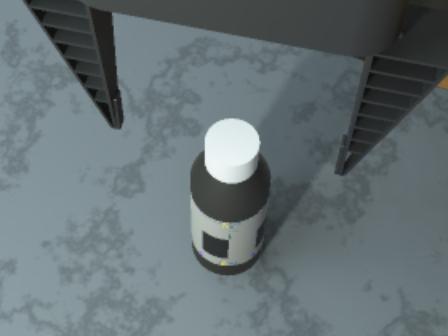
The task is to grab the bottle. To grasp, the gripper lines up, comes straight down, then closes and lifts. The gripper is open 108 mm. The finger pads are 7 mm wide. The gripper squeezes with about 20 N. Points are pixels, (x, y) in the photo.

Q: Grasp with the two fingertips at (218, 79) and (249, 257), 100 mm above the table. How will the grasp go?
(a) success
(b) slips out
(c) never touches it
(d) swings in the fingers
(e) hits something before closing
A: a
